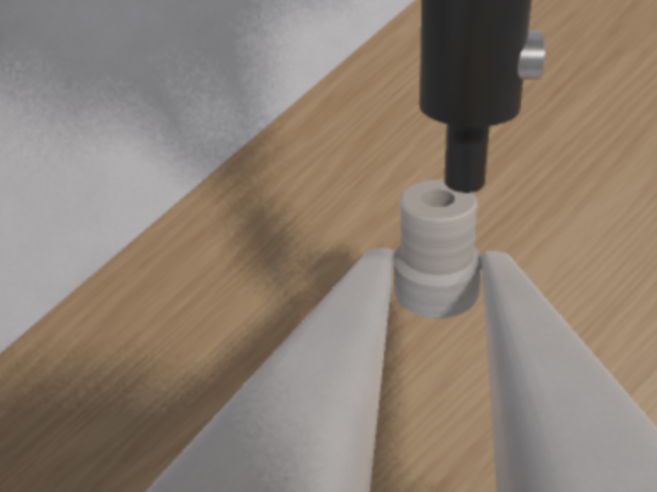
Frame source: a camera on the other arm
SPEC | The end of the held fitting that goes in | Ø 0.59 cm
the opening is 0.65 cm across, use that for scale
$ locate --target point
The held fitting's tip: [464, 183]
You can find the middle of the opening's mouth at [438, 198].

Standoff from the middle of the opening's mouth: 20 mm

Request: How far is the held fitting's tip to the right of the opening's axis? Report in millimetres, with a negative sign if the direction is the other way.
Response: 4

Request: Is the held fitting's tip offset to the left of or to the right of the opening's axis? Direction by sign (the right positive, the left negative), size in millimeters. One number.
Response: 4

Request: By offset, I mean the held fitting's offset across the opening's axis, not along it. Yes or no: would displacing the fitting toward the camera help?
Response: No
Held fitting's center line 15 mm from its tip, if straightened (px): [468, 84]
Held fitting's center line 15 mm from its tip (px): [470, 84]
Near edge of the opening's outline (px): [437, 207]
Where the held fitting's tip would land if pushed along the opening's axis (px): [459, 293]

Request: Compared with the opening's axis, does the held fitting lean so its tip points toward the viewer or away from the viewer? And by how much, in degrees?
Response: 1° toward

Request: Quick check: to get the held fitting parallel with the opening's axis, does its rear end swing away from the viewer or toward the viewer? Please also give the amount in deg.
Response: 1° toward
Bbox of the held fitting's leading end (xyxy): [443, 173, 485, 193]
